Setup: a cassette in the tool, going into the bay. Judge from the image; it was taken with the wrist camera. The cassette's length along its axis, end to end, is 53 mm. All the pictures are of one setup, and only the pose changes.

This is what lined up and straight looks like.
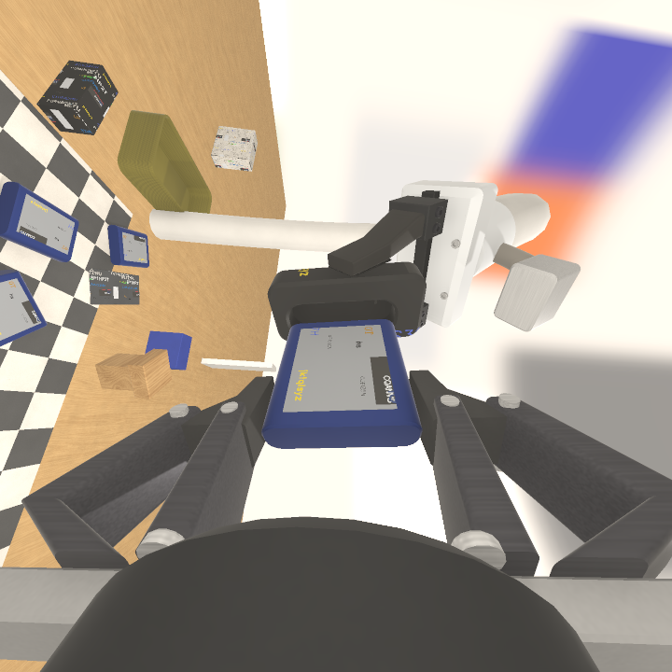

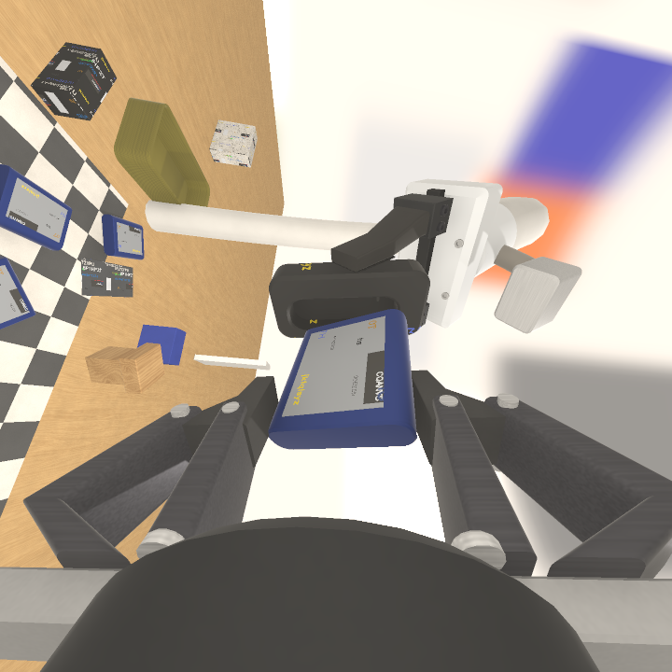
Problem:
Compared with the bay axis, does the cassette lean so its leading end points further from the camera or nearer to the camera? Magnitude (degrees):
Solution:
3 degrees nearer
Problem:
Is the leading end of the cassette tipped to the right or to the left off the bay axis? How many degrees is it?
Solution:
8 degrees right
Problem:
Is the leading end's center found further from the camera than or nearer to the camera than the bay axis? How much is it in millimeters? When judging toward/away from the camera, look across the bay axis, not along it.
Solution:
1 mm further
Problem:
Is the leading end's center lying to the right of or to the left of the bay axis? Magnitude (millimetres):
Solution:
5 mm right
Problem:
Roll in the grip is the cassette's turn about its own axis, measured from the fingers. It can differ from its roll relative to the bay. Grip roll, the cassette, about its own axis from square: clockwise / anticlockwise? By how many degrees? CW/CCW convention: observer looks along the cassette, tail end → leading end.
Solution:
19 degrees anticlockwise
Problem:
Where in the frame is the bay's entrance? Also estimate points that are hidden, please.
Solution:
[343, 315]
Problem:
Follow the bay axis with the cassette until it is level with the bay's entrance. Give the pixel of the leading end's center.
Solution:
[352, 316]
